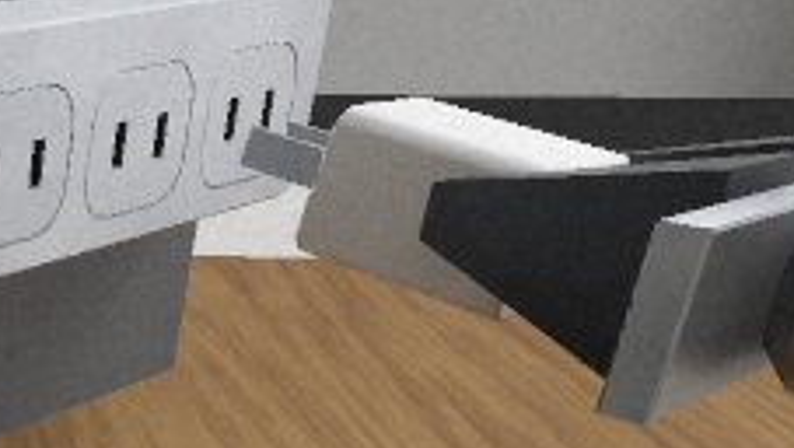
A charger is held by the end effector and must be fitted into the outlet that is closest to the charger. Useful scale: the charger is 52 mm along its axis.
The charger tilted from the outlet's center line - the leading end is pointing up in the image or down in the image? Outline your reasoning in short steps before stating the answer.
Leading end at (266, 142)
20 mm back along its center line: (374, 177)
If it were straight, that would be at (378, 161)
The difference has a component of 16.8 px down in the image
At about 6.71 px/mm, that's 16.8 / 6.71 = 2.5 mm
Its back end leans asin(2.5 / 20) = 7° that way, so its leading end points up in the image
So: Up
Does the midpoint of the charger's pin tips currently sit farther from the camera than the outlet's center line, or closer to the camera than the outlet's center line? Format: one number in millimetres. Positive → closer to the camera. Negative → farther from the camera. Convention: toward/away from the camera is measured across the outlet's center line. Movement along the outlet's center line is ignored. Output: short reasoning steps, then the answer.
Leading end at (266, 142), outlet at (140, 140)
Gap along the axis ≈ 22.2 mm
Pushed straight in, it lands at (152, 123)
Its miss has a component of 7.9 px farther from the camera
Scale that way ≈ 3.0 px/mm
Offset = 7.9 / 3.0 = 2.6 mm
So: -2.6
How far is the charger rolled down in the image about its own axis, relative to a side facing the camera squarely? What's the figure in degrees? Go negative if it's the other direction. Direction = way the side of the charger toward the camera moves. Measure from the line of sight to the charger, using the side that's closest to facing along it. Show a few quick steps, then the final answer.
Across its leading end, its midline runs from (259, 161) to (272, 123)
Square to the camera, that would run from (258, 161) to (274, 123)
So it's rolled about 12° down in the image
So: 12
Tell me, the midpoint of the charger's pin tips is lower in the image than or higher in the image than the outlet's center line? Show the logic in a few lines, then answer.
Leading end at (266, 142), outlet at (140, 140)
Gap along the axis ≈ 22.2 mm
Pushed straight in, it lands at (152, 123)
Its miss has a component of 19.5 px up in the image
Scale that way ≈ 6.08 px/mm
Offset = 19.5 / 6.08 = 3.2 mm
So: Higher
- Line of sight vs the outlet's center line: 59°
